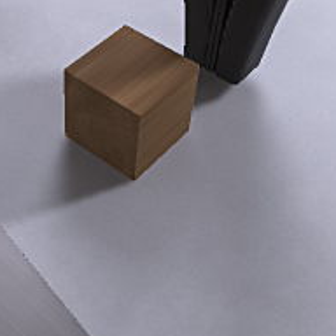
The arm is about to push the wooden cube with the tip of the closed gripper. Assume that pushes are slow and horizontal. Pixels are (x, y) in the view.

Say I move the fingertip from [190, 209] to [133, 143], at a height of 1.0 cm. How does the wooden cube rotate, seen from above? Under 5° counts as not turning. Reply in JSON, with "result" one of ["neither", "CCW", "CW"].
{"result": "CW"}
